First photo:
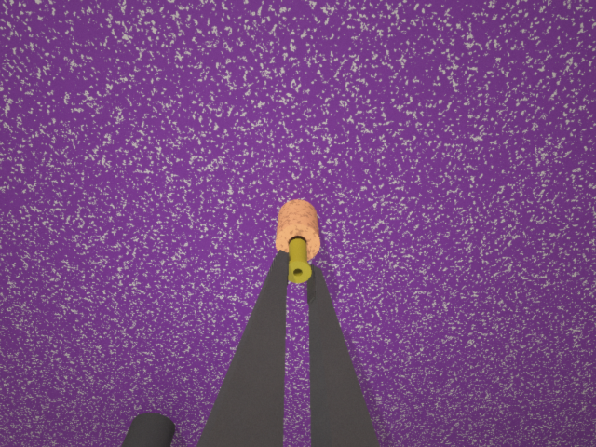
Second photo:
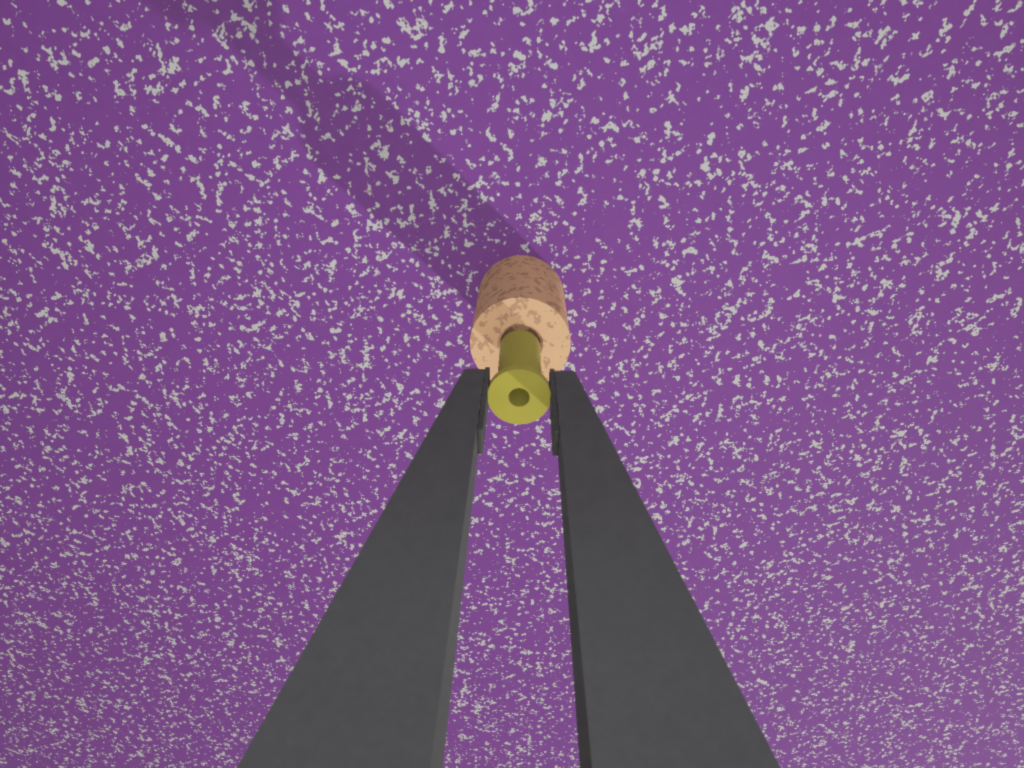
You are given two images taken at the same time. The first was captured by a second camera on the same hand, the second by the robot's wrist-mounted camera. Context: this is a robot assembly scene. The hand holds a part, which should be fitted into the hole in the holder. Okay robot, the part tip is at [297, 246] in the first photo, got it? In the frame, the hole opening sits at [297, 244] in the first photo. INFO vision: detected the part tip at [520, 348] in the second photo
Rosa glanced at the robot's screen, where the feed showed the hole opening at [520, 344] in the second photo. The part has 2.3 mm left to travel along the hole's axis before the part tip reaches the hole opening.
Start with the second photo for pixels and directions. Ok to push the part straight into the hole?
Yes. It's lined up and straight, so guide it straight in.
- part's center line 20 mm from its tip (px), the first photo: [297, 268]
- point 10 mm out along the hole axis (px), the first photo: [297, 254]
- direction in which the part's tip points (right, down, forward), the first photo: [0.00, -0.47, 0.88]
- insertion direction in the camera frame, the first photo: [0.00, -0.47, 0.88]
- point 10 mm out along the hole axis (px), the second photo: [519, 363]
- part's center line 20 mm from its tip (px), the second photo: [519, 389]
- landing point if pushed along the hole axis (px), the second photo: [520, 344]
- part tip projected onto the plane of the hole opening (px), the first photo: [297, 244]
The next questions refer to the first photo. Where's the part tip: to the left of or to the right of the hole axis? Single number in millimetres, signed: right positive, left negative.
0.0
